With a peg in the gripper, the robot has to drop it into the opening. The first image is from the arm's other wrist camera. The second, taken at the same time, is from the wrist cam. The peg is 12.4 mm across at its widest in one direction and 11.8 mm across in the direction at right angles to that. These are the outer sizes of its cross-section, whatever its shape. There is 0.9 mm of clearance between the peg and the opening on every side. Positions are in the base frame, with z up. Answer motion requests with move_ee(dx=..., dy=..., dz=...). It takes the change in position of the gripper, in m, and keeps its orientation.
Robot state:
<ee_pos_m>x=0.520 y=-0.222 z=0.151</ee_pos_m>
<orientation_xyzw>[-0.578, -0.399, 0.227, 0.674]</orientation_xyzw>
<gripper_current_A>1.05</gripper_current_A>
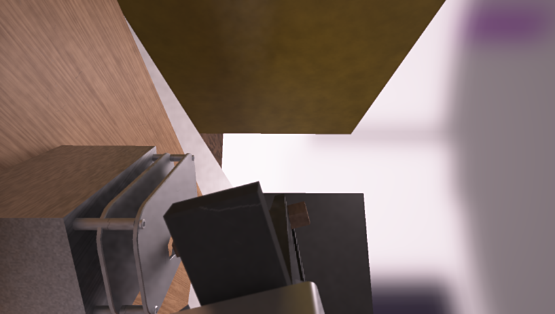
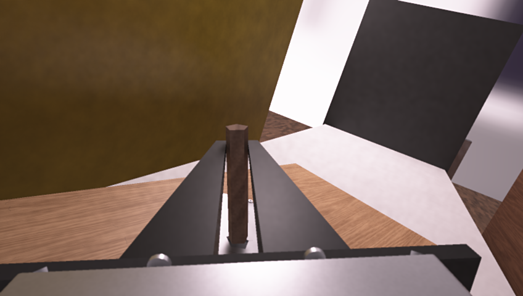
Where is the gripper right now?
x=0.520 y=-0.222 z=0.151
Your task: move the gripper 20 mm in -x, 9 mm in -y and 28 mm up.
move_ee(dx=-0.020, dy=-0.009, dz=0.028)
